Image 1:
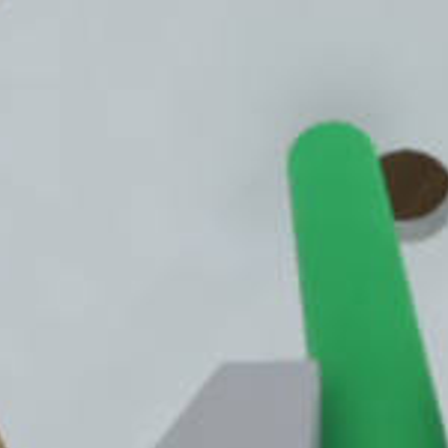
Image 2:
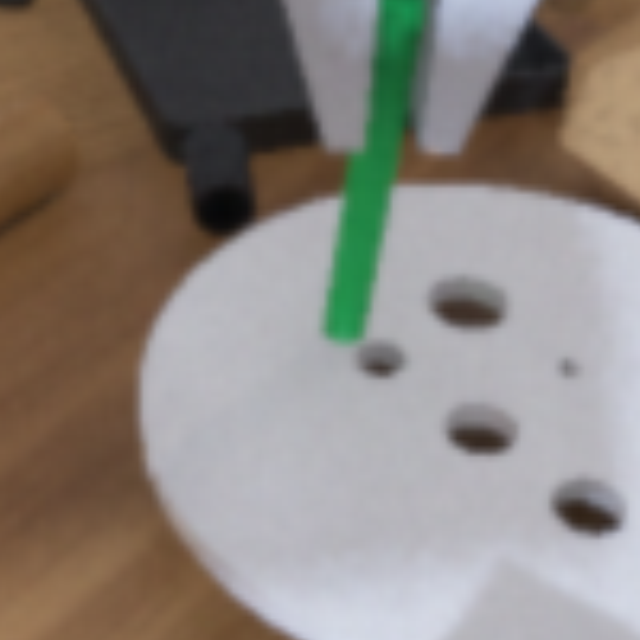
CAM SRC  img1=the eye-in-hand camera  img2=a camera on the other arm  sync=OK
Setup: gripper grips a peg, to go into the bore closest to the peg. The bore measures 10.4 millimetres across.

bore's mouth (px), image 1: (405, 198)
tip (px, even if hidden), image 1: (331, 162)
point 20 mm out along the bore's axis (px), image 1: (411, 289)
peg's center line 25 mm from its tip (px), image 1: (351, 272)
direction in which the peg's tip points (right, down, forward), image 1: [-0.04, -0.28, 0.96]
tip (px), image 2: (343, 331)
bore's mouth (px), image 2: (380, 358)
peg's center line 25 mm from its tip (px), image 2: (361, 230)
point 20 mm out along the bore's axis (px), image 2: (387, 279)
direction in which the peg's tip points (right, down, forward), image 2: [-0.10, 0.62, 0.78]
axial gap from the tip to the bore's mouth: 2 mm
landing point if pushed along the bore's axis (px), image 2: (342, 340)
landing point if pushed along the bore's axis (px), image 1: (331, 152)

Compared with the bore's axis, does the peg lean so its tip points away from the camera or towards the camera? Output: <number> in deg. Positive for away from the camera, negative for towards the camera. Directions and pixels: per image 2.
-1

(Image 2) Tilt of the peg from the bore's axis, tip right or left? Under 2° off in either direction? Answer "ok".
left

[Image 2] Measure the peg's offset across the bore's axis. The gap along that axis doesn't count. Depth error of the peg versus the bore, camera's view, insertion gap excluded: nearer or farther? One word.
farther

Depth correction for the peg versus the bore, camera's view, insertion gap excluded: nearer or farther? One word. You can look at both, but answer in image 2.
nearer

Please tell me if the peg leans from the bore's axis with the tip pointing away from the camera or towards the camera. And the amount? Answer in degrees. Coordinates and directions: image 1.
1° away

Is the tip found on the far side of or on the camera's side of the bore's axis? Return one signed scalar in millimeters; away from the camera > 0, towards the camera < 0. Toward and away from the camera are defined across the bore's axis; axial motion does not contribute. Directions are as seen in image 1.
-5

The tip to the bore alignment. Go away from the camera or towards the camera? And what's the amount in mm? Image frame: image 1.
5 mm away
